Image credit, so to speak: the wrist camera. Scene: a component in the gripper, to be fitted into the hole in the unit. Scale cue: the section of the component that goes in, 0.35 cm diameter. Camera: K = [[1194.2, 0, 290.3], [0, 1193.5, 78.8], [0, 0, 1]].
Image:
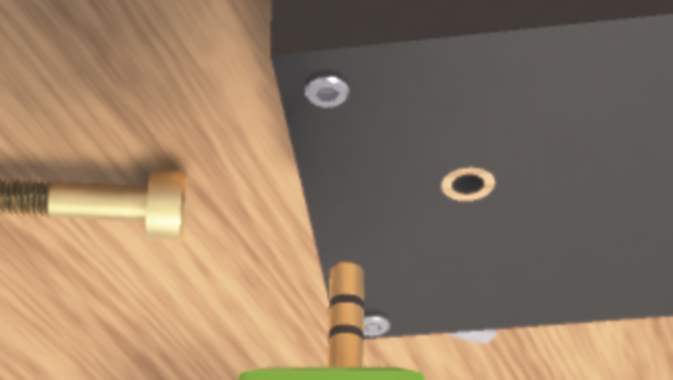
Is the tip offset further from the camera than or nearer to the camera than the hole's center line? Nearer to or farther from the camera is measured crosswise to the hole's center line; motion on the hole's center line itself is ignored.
Nearer
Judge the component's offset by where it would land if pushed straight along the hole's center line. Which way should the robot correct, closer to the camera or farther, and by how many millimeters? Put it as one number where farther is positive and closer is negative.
+14 mm
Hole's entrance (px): (468, 184)
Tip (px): (347, 268)
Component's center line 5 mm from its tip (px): (346, 310)
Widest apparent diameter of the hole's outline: 34 px
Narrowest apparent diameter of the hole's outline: 21 px
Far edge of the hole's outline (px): (468, 194)
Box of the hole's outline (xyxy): [451, 173, 485, 194]
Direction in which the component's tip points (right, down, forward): [0.05, -0.73, 0.69]
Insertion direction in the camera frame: [0.00, -0.73, 0.68]
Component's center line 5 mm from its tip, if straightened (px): (348, 310)
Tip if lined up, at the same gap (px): (486, 331)
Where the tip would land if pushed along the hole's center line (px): (342, 118)
